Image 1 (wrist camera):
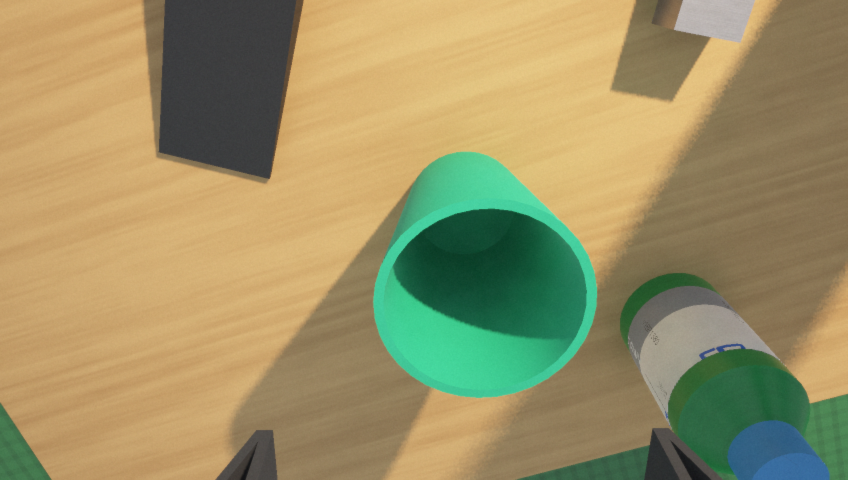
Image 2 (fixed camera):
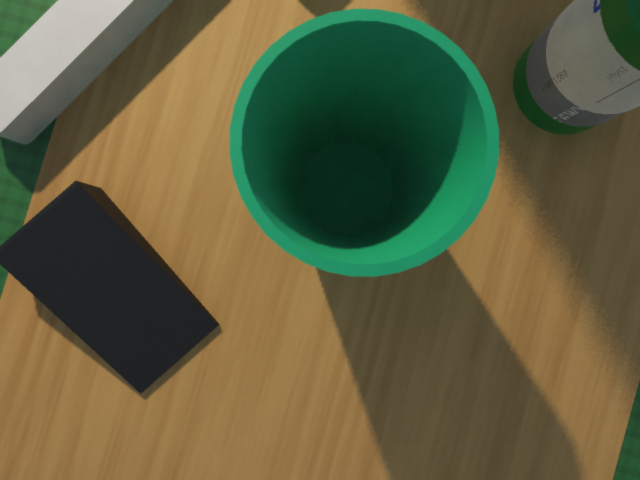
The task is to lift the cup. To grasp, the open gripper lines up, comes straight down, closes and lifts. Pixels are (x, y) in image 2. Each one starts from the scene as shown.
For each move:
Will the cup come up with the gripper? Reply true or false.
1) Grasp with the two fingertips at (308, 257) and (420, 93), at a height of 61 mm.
false
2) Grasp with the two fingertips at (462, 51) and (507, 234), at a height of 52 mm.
false
